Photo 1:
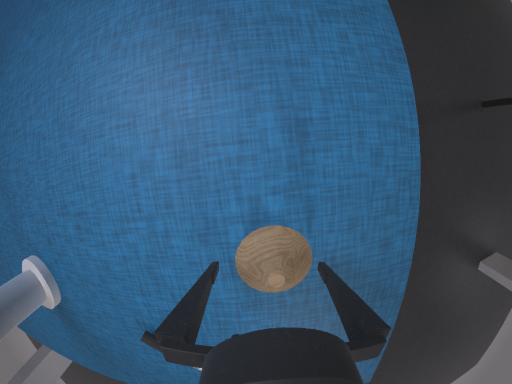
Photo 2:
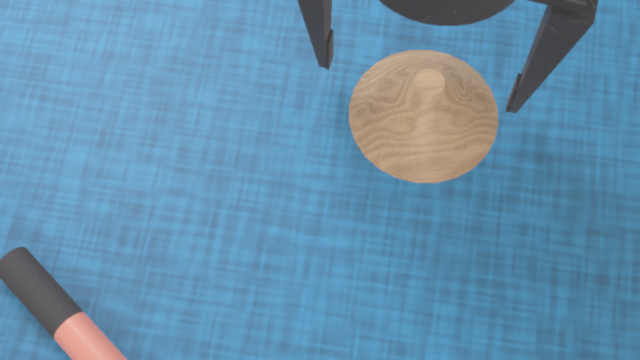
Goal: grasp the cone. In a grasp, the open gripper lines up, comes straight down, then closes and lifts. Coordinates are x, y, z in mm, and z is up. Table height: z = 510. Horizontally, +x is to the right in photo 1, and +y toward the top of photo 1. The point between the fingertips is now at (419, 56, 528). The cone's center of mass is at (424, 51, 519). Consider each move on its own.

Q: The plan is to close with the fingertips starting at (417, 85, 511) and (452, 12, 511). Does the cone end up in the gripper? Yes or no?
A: No

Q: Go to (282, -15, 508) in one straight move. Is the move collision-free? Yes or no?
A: No
